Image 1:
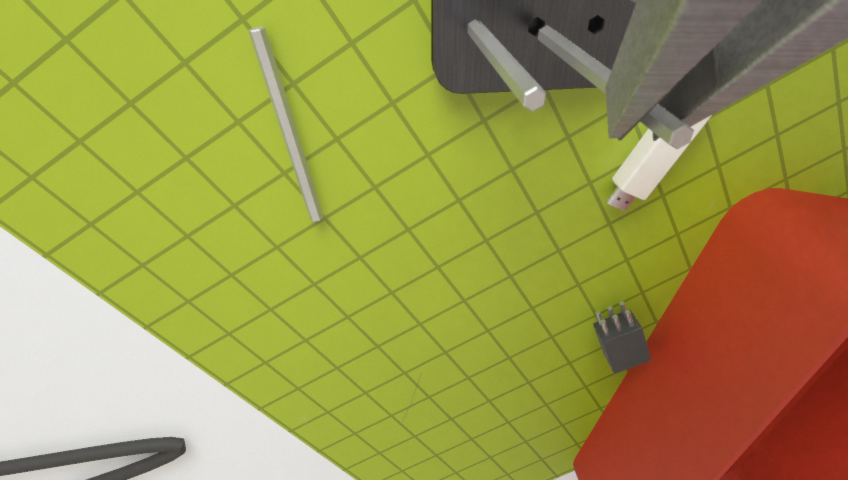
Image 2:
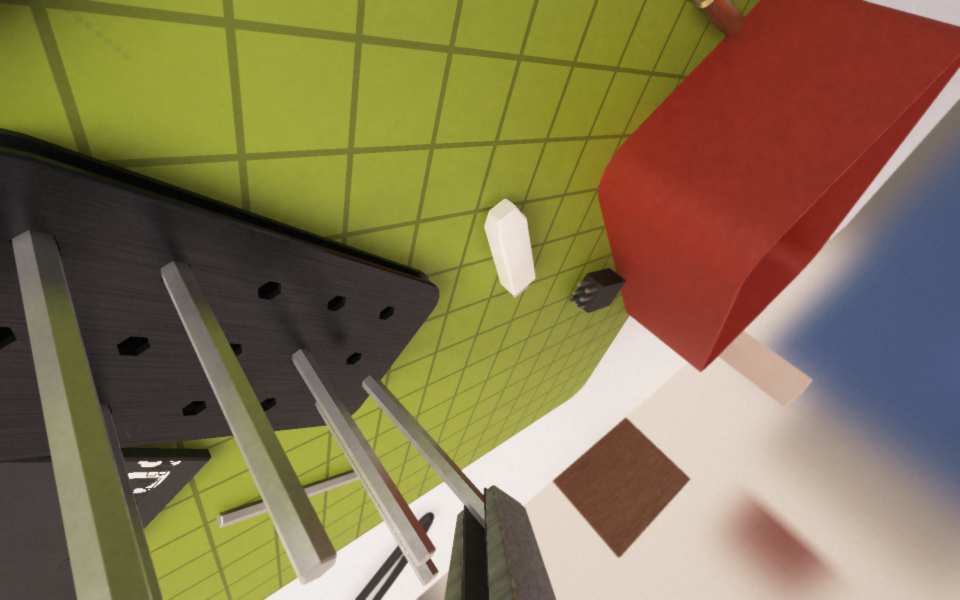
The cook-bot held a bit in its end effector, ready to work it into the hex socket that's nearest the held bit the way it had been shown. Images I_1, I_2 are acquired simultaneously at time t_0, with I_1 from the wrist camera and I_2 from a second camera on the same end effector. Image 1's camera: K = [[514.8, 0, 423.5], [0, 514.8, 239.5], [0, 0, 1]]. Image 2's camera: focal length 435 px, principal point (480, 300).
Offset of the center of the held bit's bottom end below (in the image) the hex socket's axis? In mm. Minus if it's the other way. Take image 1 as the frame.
0
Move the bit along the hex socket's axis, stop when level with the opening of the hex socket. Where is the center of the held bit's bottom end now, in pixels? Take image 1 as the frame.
(536, 26)
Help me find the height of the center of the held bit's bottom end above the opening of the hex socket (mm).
8
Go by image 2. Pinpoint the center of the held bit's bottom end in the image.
(368, 379)
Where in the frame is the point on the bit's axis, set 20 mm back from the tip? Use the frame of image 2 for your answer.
(414, 432)
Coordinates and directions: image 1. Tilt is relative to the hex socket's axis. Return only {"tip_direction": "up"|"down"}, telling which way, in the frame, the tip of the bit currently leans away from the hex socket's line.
{"tip_direction": "up"}
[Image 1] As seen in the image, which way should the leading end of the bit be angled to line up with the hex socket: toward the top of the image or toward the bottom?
bottom
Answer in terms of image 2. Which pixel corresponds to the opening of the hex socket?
(353, 358)
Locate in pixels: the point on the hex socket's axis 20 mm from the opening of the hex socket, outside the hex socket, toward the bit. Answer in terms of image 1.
(561, 46)
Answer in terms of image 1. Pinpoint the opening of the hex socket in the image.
(536, 26)
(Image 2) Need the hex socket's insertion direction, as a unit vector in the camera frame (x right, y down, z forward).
[-0.62, -0.62, 0.48]
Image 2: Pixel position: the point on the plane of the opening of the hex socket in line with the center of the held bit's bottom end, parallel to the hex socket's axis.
(353, 359)
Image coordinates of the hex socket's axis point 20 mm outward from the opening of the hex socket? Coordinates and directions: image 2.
(391, 412)
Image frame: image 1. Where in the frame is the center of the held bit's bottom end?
(545, 34)
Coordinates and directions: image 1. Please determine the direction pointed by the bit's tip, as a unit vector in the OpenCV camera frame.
[-0.19, -0.59, 0.78]
